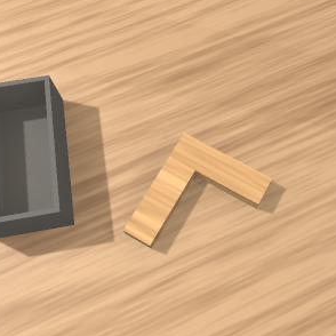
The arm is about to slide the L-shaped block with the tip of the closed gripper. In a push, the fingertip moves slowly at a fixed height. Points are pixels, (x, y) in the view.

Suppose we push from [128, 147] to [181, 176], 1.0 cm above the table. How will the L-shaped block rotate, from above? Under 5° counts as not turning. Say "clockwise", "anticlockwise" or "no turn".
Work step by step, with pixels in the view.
In the view, it goes mostly right.
The center of mass is at [193, 184].
The push's line passes through the center of mass.
Pushing right, through the center of mass, slides it with almost no turn.
Answer: no turn
